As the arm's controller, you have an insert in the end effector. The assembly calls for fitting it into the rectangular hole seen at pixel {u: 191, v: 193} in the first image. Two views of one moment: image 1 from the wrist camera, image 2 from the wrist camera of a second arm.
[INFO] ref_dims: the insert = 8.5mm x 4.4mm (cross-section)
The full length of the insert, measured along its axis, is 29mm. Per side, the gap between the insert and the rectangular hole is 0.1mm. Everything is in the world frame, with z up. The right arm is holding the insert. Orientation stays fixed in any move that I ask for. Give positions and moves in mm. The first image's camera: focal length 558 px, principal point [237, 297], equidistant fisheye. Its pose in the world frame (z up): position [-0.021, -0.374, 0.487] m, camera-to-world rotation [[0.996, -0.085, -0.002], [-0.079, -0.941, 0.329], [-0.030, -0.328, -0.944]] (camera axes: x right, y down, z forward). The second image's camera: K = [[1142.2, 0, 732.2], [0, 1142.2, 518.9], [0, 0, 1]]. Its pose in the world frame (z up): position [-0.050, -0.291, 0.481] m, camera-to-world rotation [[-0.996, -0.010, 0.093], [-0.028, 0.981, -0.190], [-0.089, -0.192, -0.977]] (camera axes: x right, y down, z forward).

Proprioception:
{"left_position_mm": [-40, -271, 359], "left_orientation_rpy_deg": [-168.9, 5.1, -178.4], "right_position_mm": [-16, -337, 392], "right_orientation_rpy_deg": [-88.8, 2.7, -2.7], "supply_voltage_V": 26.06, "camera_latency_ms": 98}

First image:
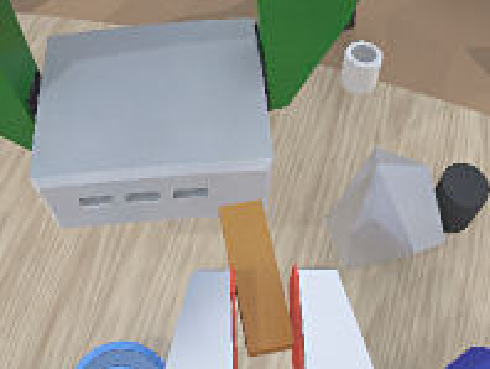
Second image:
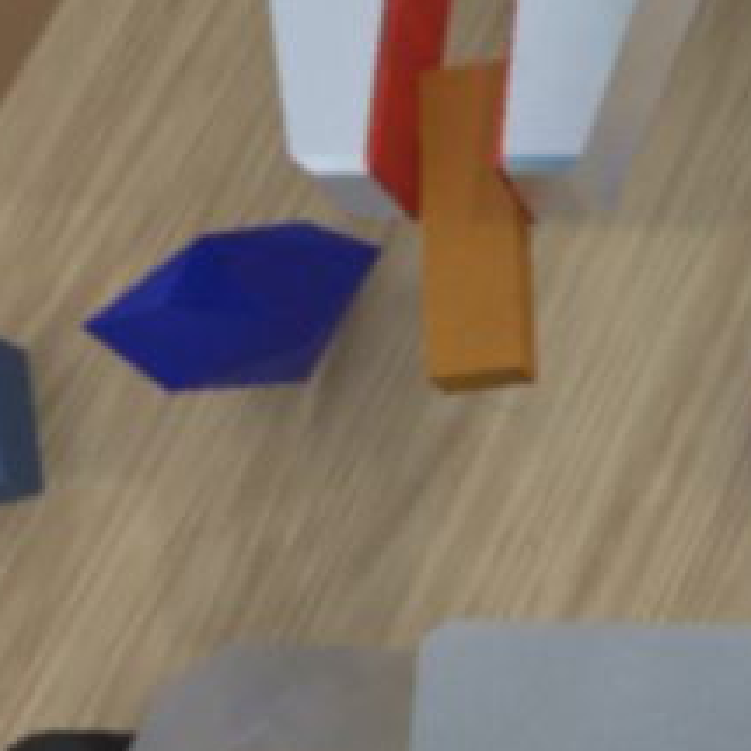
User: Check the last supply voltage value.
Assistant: 26.06 V
